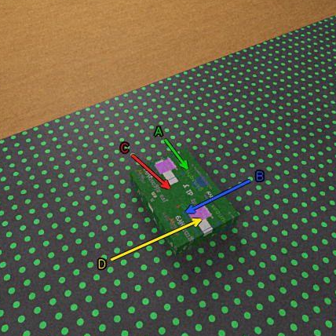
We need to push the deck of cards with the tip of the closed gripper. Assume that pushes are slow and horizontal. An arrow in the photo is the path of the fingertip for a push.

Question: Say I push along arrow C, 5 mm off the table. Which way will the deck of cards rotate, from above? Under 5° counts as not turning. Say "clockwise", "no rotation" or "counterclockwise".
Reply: no rotation
